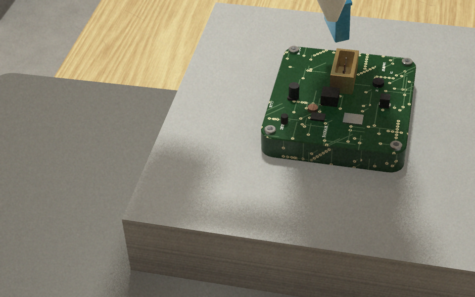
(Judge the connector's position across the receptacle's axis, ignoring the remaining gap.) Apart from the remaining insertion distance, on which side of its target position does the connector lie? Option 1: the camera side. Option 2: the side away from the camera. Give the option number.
2
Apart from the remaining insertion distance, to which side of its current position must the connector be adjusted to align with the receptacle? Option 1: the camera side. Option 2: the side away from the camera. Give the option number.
1
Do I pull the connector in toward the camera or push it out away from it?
Pull it in toward the camera, 14 mm.
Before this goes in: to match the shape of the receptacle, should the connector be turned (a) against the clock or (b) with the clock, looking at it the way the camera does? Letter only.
b
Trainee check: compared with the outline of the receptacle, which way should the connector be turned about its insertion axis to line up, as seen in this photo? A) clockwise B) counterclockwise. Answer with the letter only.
A
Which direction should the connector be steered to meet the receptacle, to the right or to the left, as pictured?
It should be steered to the right.
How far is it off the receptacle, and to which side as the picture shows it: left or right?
6 mm to the left
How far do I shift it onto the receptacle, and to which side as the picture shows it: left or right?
6 mm to the right
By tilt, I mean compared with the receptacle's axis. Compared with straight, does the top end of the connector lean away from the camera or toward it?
toward
